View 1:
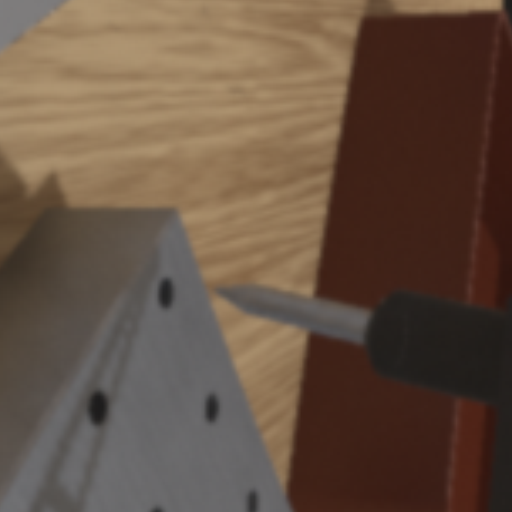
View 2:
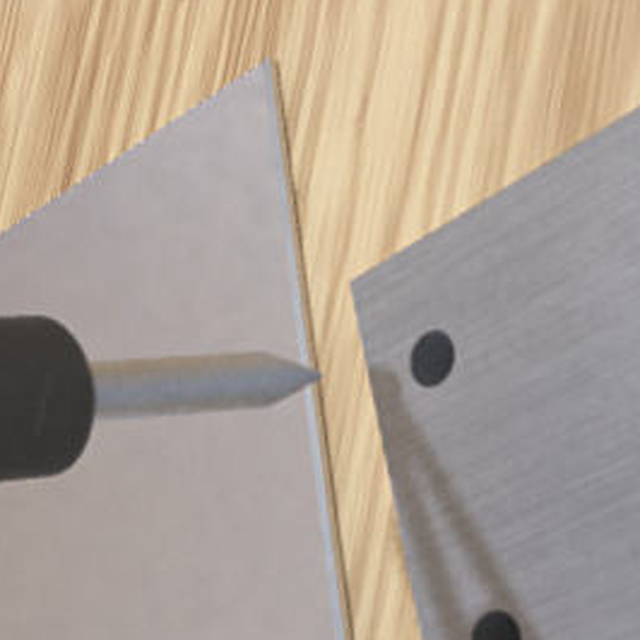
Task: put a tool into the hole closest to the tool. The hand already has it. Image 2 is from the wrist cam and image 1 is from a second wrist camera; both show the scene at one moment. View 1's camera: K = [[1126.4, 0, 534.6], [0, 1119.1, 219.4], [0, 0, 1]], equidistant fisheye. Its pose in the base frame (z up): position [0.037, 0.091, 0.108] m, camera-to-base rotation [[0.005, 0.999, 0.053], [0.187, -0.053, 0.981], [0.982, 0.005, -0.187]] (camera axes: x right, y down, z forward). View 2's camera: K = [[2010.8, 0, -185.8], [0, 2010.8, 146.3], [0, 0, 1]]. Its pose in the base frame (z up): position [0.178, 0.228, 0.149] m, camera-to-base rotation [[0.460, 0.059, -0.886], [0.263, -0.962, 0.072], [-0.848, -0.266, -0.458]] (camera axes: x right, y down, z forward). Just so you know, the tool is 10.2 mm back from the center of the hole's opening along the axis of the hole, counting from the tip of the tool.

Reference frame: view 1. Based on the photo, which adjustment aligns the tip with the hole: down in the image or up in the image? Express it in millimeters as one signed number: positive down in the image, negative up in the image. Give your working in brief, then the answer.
Tip at (214, 289), hole at (166, 293)
Gap along the axis ≈ 10.2 mm
Pushed straight in, it lands at (152, 287)
Its miss has a component of 5.4 px up in the image
Scale that way ≈ 6.85 px/mm
Offset = 5.4 / 6.85 = 0.8 mm
Answer: 0.8

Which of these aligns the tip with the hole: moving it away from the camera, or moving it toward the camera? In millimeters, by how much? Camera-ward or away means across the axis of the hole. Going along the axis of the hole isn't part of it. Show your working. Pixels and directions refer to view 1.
View 1: tip at (214, 289), hole at (166, 293)
View 2: tip at (319, 375), hole at (432, 358)
Let g be the gap along the axis, d the offset away from view 1's camera, and s the offset downward in view 1
s ≈ -0.8 mm
In view 1 it looks 6.9 mm out along the axis: 0.87 g + 0.49 d = 6.9
In view 2 it looks 3.9 mm across the axis (down is positive): -1.0 d + 0.06 s = 3.9
Solving: g = 10.2 mm, d = -3.9 mm
Answer: away, 3.9 mm

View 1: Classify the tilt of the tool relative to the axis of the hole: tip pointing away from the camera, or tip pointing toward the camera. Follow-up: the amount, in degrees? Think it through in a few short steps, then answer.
If it were straight, the tool would be seen about 63° from end-on
It's seen about 51° from end-on
Its rear end leans 63 - 51 = 12° toward the camera, so its tip points away from the camera
Answer: away, 12 deg

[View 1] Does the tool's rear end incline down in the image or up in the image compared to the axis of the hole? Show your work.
Tip at (214, 289)
30 mm back along its center line: (393, 333)
If it were straight, that would be at (418, 295)
The difference has a component of 38.6 px down in the image
At about 7.7 px/mm, that's 38.6 / 7.7 = 5.0 mm
Its rear end leans asin(5.0 / 30) = 10° that way, so its tip points up in the image
Answer: down
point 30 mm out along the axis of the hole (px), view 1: (356, 299)
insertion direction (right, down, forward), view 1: [-0.98, -0.01, 0.19]
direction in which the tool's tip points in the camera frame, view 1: [-0.90, -0.16, 0.41]
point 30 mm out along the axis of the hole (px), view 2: (150, 272)
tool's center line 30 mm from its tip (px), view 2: (39, 395)
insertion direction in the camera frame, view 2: [0.85, 0.27, 0.46]
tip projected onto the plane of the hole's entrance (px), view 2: (409, 401)

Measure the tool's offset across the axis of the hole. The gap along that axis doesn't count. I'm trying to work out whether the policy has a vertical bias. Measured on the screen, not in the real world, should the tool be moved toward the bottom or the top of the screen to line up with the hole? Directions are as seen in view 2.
Top

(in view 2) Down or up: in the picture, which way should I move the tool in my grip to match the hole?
up
